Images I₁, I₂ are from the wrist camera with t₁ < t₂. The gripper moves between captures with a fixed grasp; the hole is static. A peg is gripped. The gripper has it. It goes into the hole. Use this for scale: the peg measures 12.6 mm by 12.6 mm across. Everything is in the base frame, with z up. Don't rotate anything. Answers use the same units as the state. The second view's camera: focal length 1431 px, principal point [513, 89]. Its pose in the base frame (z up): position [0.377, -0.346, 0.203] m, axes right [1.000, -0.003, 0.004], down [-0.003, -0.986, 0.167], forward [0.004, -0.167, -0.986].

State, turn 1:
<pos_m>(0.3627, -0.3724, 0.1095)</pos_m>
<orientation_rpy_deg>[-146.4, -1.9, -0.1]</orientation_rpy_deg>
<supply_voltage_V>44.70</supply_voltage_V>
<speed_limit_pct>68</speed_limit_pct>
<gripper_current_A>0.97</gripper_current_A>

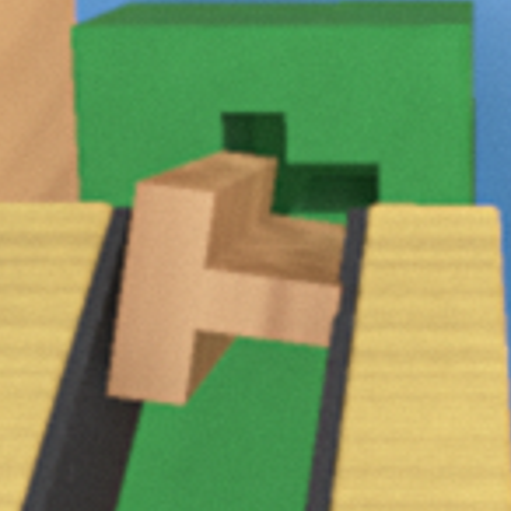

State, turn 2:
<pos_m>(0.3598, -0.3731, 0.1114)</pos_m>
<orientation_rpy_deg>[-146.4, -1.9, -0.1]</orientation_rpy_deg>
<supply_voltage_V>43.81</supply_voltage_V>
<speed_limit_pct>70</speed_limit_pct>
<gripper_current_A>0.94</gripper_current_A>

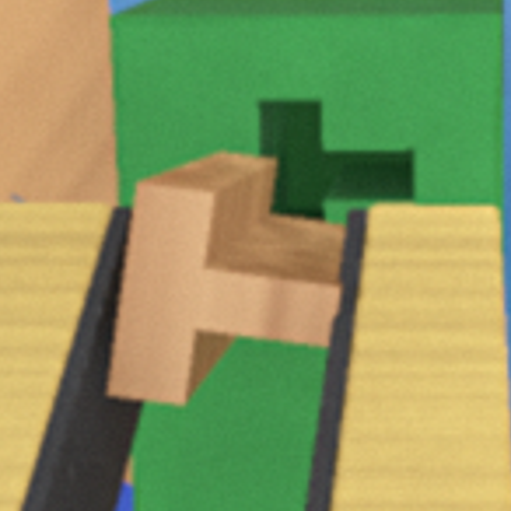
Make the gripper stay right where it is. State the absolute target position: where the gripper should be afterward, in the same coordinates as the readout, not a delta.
(0.3598, -0.3731, 0.1114)

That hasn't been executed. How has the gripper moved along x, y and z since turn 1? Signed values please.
(-0.0029, -0.0007, 0.0019)
